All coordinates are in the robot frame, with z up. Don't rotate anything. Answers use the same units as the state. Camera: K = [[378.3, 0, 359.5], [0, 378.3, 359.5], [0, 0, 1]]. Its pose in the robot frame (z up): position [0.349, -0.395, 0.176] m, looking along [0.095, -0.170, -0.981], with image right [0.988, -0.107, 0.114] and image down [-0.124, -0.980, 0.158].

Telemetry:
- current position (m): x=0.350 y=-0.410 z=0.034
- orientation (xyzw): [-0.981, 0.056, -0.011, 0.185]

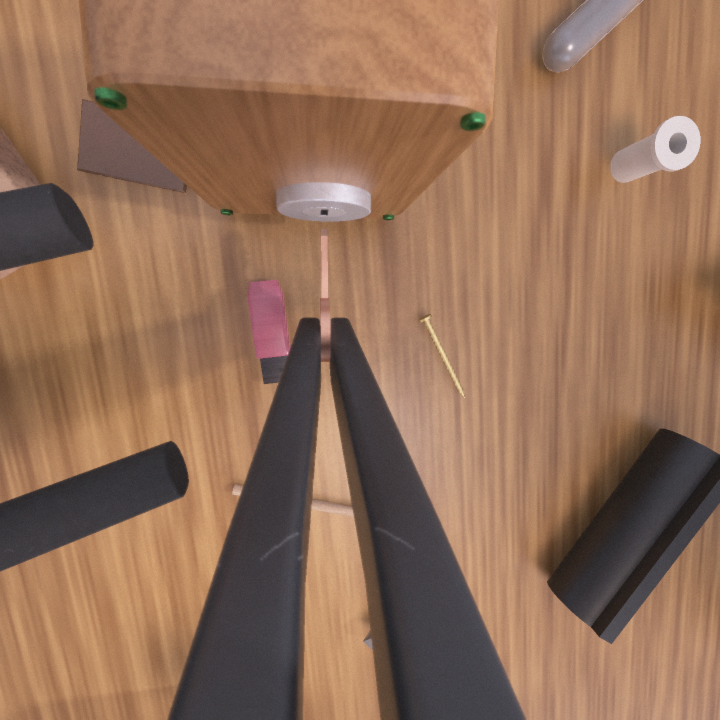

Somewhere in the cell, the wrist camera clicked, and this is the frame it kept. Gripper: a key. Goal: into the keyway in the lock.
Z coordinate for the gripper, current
0.034

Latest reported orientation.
[-0.981, 0.056, -0.011, 0.185]
